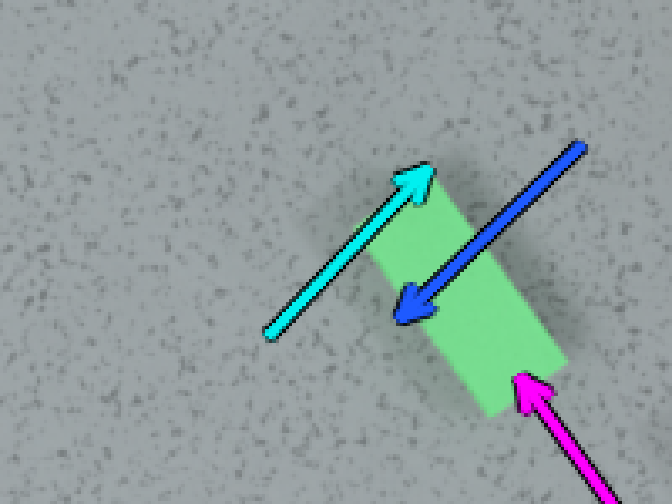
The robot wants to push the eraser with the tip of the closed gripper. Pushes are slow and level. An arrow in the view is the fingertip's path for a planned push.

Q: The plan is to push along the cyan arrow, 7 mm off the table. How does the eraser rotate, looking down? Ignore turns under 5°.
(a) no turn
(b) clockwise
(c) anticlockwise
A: b
